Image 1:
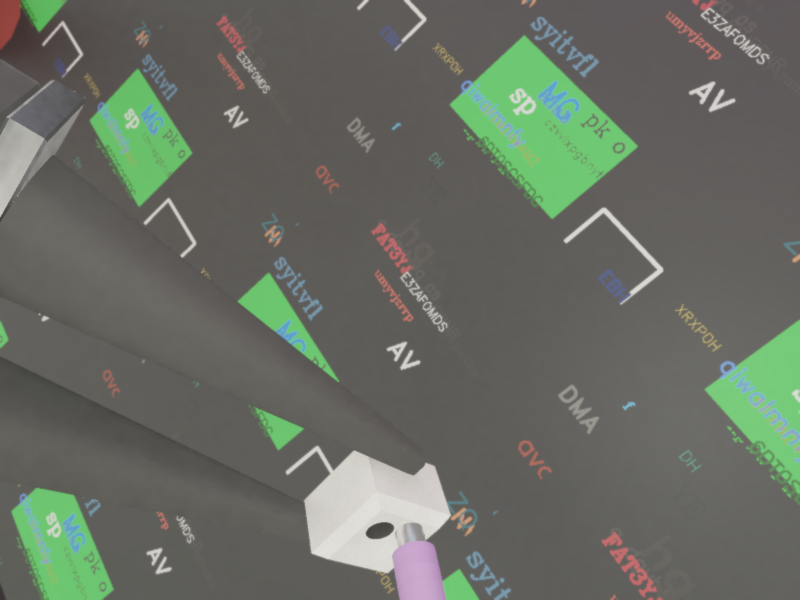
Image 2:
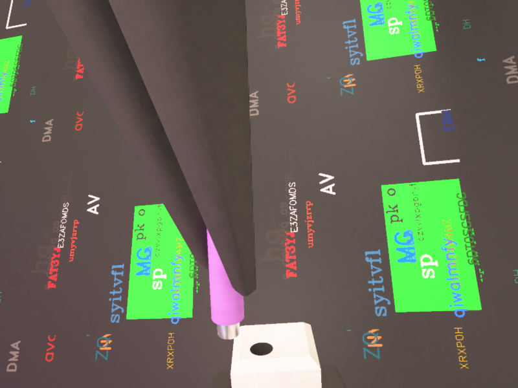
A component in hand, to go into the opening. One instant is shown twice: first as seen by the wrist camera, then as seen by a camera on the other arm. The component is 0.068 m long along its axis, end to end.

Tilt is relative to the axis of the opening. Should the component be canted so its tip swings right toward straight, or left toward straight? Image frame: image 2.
Right

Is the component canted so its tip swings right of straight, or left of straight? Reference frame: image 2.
Left

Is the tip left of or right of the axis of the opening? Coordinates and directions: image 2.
Left

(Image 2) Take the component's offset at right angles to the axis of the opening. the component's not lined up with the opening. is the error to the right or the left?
to the left
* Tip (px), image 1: (408, 530)
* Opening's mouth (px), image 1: (380, 530)
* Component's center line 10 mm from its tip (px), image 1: (417, 574)
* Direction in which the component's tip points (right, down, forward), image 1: [-0.17, -0.61, 0.77]
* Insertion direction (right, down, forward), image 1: [-0.22, -0.60, 0.76]
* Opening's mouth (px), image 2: (261, 348)
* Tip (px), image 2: (228, 333)
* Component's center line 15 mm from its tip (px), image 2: (226, 284)
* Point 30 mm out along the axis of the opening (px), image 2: (254, 249)
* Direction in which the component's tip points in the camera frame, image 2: [0.03, 0.97, 0.25]
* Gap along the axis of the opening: 0.6 cm
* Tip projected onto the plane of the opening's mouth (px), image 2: (230, 351)
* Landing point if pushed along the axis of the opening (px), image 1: (402, 507)
